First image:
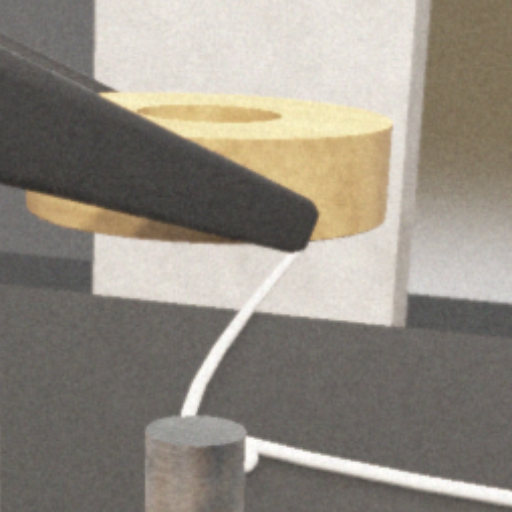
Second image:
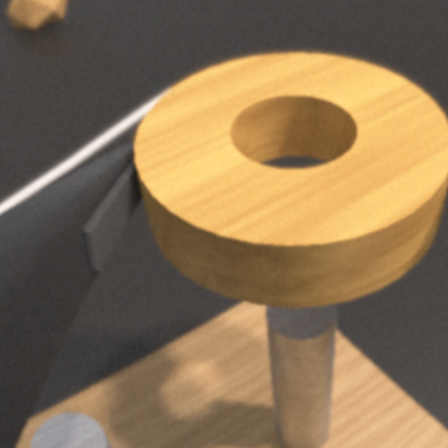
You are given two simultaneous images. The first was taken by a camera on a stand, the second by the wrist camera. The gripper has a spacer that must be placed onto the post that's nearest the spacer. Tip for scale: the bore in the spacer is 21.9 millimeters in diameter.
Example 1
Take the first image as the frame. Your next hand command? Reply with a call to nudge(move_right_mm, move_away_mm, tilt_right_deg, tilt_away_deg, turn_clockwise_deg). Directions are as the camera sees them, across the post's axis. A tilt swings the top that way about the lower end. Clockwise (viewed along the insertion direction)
nudge(-0.6, -1.1, 0, 0, 0)
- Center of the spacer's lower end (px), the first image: (206, 209)
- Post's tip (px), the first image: (196, 430)
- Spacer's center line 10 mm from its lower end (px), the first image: (208, 142)
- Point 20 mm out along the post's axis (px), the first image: (200, 307)
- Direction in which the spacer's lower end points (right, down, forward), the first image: [-0.04, 0.93, 0.37]
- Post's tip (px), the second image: (301, 310)
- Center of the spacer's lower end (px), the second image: (294, 191)
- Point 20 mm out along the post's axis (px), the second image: (300, 250)
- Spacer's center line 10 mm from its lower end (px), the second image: (294, 148)
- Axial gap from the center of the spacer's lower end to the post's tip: 35.0 mm
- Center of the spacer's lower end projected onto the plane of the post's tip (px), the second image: (297, 308)
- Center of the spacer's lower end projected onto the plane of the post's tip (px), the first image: (200, 428)
